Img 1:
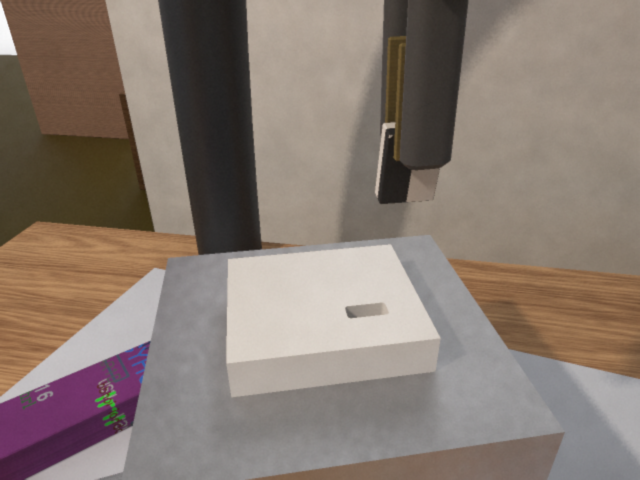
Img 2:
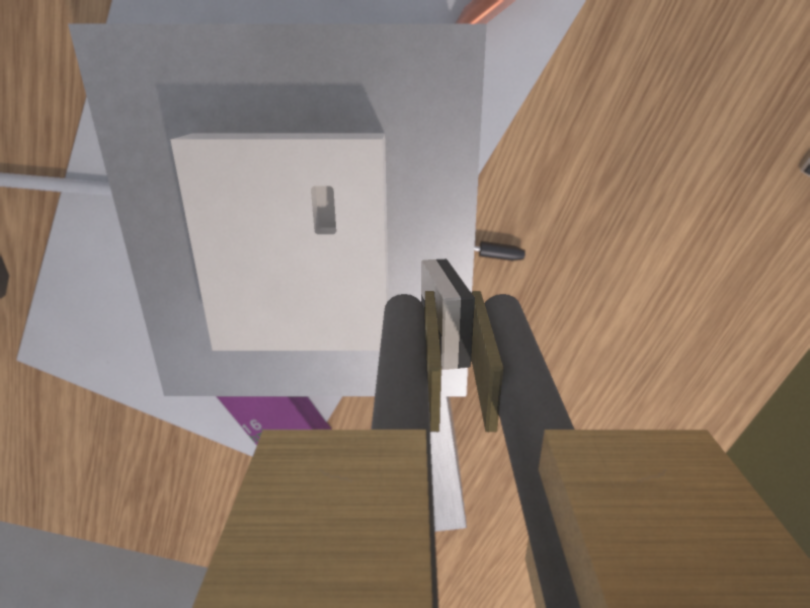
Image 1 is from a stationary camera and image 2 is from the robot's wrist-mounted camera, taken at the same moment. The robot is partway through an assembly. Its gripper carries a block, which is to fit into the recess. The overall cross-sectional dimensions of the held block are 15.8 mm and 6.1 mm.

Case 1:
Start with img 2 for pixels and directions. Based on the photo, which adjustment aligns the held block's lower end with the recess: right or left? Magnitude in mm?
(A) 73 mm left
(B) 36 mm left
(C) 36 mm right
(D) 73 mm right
B

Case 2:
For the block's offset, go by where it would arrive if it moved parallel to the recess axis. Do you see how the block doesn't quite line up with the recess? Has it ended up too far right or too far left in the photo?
It's ended up too far right.

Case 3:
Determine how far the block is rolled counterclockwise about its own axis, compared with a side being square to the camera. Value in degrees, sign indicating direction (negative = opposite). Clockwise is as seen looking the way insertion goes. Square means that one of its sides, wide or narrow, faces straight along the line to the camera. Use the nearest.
-27.2

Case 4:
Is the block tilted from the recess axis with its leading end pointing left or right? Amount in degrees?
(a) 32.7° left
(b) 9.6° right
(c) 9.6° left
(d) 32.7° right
c

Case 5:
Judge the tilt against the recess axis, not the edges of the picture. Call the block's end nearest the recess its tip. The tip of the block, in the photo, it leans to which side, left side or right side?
left

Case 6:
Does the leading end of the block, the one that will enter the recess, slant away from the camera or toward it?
away
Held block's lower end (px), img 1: (403, 196)
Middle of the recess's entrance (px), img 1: (366, 310)
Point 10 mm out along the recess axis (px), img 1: (367, 291)
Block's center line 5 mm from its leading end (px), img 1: (406, 182)
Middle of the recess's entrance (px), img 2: (323, 210)
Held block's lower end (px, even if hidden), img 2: (433, 290)
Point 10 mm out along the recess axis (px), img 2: (319, 218)
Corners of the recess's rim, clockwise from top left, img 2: (310, 186), (333, 186), (336, 234), (314, 234)
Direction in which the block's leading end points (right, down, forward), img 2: [-0.18, -0.41, 0.89]
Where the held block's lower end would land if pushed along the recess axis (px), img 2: (425, 212)
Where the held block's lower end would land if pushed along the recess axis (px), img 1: (388, 374)

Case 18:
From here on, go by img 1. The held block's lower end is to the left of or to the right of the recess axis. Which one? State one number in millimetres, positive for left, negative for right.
-10

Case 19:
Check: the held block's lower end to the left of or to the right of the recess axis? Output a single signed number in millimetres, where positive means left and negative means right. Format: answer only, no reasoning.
-10
